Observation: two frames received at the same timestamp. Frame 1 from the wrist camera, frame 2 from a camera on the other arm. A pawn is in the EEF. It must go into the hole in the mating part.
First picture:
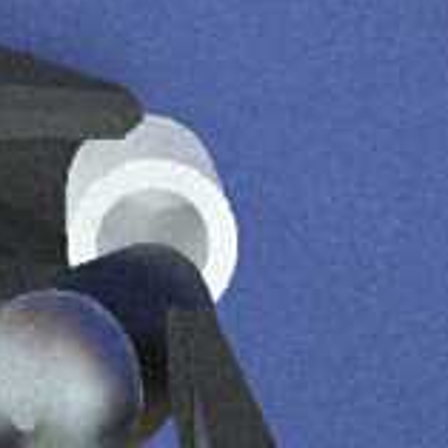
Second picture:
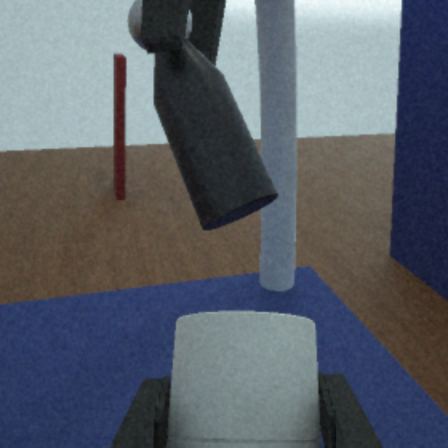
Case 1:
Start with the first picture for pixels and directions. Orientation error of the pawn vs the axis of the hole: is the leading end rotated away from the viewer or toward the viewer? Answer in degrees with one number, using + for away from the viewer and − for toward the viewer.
24.7

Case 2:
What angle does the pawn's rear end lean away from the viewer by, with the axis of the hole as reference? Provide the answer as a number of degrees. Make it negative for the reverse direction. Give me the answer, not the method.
-24.7

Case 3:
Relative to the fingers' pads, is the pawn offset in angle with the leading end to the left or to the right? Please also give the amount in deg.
14.3° right

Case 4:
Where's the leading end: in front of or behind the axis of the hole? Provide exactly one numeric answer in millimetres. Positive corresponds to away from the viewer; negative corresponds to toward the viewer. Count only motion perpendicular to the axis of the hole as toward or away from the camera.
-2

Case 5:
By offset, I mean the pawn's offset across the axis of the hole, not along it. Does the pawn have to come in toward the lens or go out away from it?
out

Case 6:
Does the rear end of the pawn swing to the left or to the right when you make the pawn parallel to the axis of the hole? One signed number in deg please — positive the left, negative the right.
-10.9
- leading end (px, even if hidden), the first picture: (151, 314)
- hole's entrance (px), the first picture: (153, 245)
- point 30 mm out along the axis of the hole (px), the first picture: (167, 320)
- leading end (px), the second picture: (241, 213)
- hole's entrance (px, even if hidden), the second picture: (245, 322)
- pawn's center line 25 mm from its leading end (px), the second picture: (211, 141)
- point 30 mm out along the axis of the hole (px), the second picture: (247, 217)
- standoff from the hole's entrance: 30 mm
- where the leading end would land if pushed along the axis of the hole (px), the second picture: (239, 320)
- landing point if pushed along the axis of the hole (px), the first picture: (138, 239)

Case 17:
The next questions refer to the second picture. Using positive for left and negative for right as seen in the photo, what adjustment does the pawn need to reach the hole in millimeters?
-2 mm
